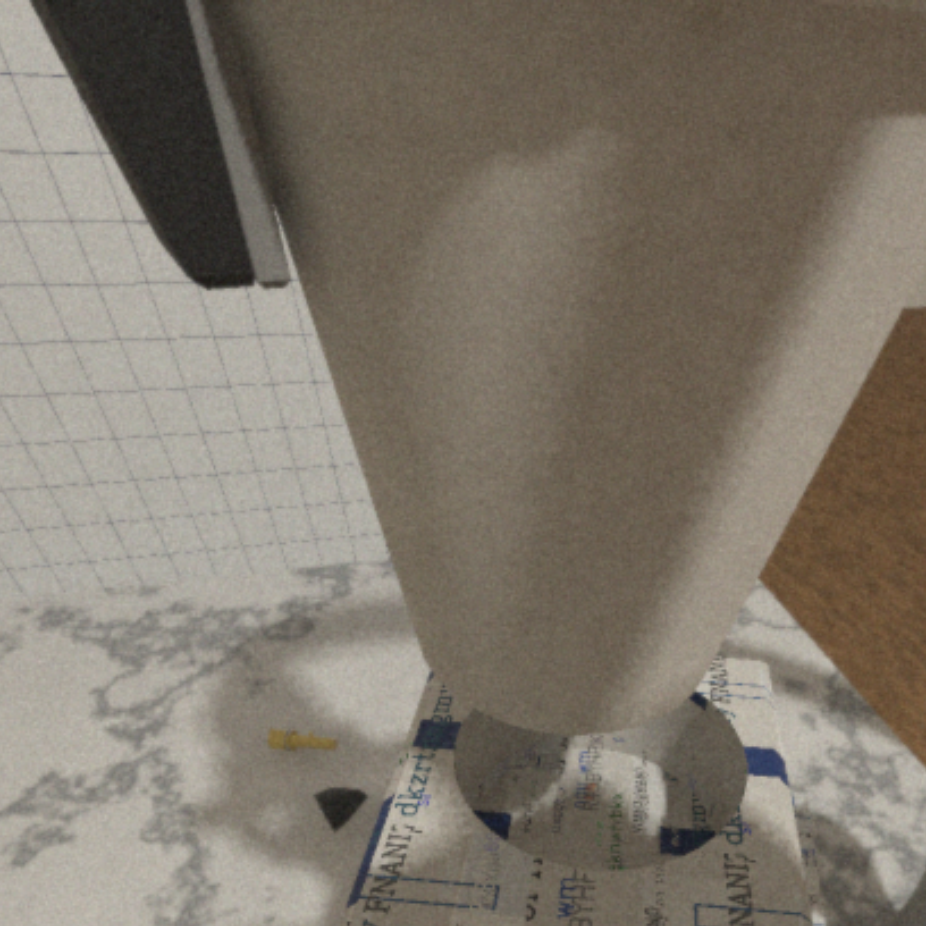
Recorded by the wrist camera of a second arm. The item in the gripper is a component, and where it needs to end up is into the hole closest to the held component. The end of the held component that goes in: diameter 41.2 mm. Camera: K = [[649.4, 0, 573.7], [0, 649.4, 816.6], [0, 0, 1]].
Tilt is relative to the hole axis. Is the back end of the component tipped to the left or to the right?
right
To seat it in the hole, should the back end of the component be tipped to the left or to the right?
left
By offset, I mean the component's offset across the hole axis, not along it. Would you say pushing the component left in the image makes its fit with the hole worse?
Yes
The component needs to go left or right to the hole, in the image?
Right
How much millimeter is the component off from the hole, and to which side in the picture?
6.5 mm to the left
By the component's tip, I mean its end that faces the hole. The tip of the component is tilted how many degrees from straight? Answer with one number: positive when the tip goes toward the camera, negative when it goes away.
-5°
